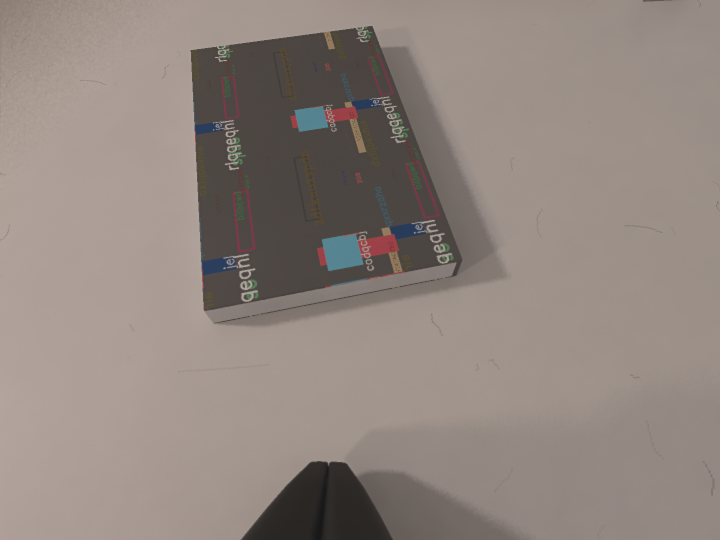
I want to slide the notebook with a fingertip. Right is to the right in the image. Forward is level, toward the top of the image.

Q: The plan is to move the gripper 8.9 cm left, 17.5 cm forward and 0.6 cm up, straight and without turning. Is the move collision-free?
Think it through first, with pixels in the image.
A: Path of the gripper's tip: [328, 467] to [154, 68]
Height above the table: 0.8 cm to 1.4 cm
After 5.8 cm, a finger hits the notebook at [247, 301].
Answer: No.

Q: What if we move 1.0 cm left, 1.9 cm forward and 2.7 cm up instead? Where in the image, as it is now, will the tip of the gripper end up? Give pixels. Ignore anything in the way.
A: [287, 379]

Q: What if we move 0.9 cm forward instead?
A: [329, 434]

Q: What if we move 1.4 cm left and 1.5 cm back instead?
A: [278, 524]
